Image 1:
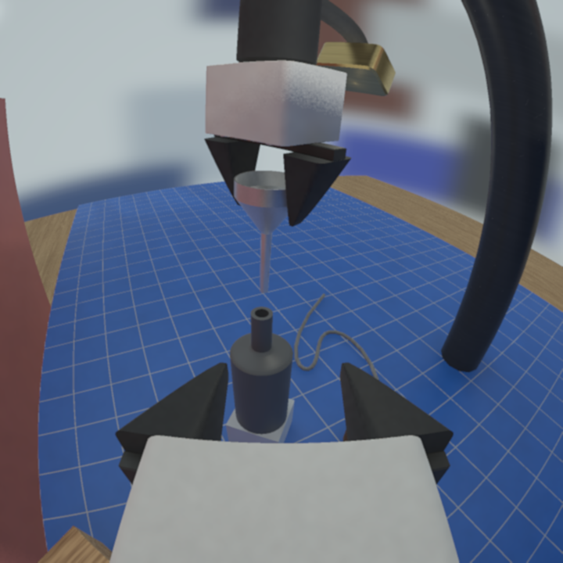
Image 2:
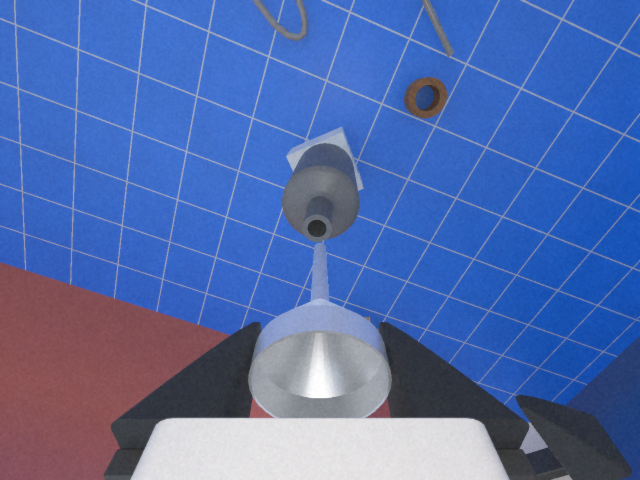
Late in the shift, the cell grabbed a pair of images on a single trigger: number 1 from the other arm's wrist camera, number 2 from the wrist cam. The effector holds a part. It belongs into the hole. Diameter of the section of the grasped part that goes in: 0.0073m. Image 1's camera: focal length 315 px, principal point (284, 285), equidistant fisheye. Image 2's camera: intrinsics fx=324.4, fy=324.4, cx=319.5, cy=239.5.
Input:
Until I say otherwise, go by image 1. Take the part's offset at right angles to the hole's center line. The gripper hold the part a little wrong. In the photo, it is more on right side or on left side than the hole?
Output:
Right side

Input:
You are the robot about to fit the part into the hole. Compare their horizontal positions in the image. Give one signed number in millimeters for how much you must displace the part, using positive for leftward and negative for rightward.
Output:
+1.3 mm

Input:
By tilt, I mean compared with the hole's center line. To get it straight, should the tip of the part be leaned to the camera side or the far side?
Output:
Lean it 3° to the camera side.

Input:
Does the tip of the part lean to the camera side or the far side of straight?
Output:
It leans to the far side, by 3°.

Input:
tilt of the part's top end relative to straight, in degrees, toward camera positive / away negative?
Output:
+3°

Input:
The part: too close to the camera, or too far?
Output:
Too close
